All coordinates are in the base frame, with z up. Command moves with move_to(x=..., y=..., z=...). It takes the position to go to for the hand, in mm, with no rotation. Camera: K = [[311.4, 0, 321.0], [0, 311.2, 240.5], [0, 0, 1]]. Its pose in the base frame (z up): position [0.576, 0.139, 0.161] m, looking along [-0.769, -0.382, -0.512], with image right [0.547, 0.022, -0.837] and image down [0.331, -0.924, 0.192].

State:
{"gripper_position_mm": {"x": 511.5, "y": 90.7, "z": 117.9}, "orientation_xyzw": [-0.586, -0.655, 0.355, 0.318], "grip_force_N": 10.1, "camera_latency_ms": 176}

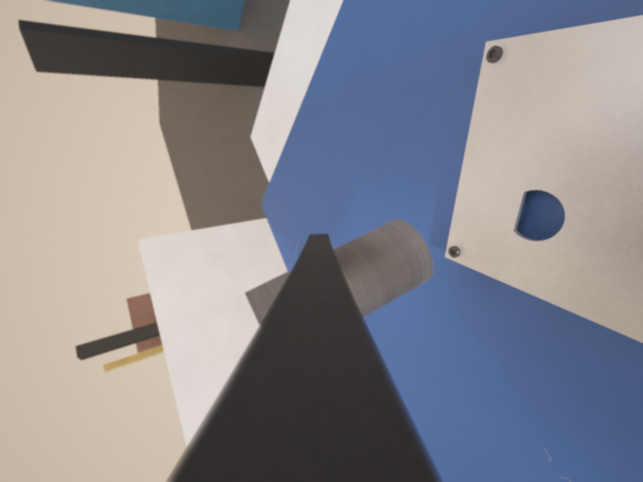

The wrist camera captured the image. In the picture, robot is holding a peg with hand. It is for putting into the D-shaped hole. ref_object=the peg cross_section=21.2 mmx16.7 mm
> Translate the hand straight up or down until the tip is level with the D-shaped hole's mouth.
move_to(x=511.5, y=90.7, z=42.9)

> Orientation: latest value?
[-0.586, -0.655, 0.355, 0.318]

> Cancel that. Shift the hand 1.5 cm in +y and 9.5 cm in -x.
move_to(x=416.5, y=105.7, z=117.9)
